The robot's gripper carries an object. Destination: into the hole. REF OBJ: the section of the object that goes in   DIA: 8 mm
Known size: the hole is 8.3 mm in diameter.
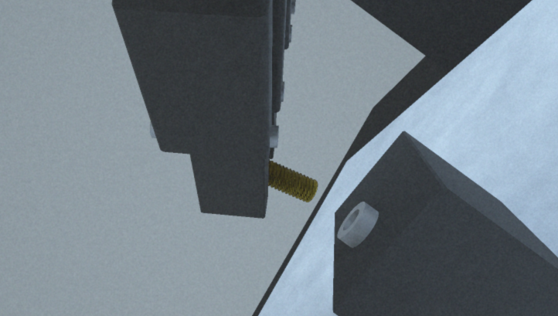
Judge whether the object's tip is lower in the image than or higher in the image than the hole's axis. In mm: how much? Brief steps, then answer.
Tip at (311, 191), hole at (351, 219)
Gap along the axis ≈ 15.5 mm
Pushed straight in, it lands at (351, 219)
Its miss has a component of 0.0 px toward the bottom of the picture
Scale that way ≈ 3.13 px/mm
Offset = 0.0 / 3.13 = 0.0 mm
Answer: 0.0 mm
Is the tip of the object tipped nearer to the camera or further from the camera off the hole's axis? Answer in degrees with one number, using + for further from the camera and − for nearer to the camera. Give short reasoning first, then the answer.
If it were straight, the object would be seen about 82° from end-on
It's seen about 68° from end-on
Its rear end leans 82 - 68 = 14° nearer to the camera, so its tip points further from the camera
Answer: 14
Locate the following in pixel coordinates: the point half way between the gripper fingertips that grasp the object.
(240, 173)
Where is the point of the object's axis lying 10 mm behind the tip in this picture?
(284, 179)
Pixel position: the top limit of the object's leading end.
(317, 180)
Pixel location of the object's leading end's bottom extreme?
(306, 202)
